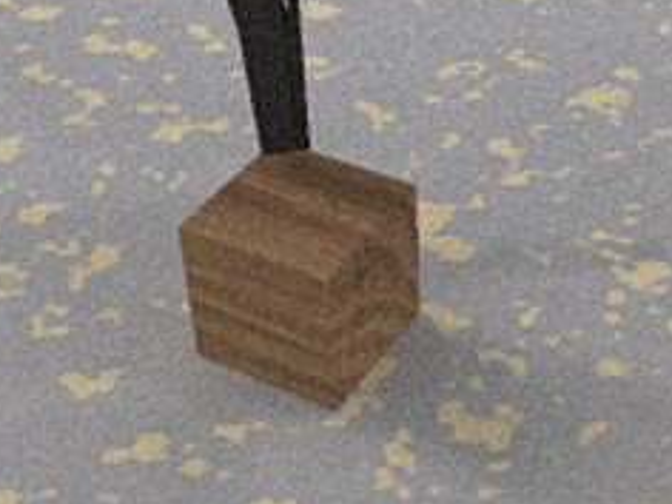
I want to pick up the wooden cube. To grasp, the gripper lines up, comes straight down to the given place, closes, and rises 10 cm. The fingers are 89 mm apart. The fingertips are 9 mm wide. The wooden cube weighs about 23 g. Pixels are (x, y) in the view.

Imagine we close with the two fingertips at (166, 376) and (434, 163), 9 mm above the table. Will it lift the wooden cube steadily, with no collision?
Yes.
